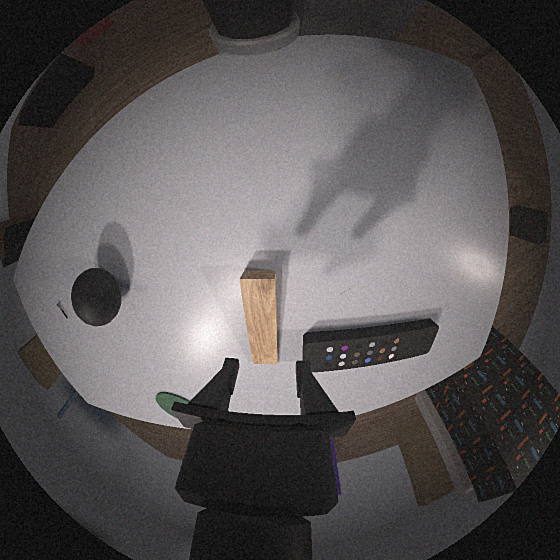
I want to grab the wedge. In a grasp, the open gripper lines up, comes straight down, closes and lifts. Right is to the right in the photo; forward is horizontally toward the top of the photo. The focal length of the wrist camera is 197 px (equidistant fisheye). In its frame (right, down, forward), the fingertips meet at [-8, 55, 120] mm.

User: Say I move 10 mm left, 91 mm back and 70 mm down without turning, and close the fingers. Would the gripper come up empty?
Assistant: Yes.

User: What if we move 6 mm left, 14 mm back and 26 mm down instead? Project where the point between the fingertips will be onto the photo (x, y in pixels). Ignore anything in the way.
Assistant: [262, 352]

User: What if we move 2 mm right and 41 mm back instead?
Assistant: [271, 398]
